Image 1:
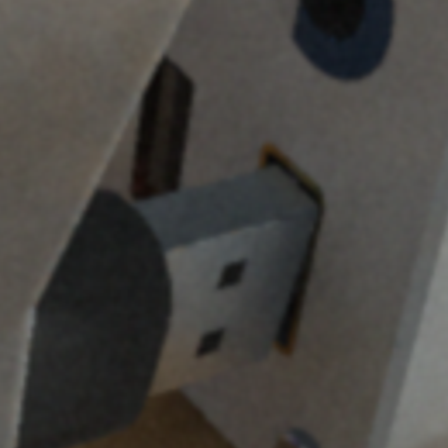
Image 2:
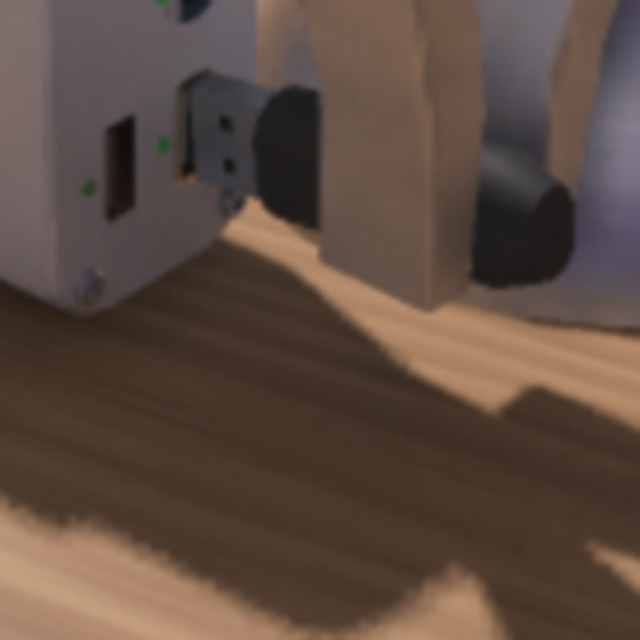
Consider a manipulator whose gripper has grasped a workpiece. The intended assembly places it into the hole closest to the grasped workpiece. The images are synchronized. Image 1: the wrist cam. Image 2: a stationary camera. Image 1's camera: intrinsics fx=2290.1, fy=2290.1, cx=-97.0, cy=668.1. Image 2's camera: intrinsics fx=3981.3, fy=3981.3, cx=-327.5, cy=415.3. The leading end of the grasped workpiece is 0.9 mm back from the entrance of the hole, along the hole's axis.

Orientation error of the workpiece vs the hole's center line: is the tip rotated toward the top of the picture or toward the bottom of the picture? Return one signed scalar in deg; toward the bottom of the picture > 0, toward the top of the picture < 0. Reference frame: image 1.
+5

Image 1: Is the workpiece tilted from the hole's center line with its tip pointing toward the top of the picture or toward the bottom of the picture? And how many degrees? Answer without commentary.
down, 5°

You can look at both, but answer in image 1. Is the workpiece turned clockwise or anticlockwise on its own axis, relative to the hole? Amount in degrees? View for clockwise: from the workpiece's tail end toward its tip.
clockwise, 1°

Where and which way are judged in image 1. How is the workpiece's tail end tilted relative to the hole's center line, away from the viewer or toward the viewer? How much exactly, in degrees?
toward, 5°

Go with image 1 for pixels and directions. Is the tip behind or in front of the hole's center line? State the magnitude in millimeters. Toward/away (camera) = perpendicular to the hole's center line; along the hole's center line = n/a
in front, 0.5 mm
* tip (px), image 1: (273, 263)
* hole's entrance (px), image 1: (278, 252)
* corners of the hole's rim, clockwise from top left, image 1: (268, 146), (320, 195), (287, 352), (238, 304)
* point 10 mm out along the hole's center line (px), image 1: (144, 308)
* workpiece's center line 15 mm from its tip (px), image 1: (71, 323)
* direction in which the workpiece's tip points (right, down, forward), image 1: [0.85, -0.31, 0.43]
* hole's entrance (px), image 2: (194, 126)
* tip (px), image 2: (204, 126)
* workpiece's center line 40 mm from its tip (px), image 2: (481, 212)
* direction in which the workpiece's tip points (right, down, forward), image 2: [-0.64, -0.28, 0.71]
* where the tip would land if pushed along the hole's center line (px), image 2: (198, 123)
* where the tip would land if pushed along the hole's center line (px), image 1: (285, 258)
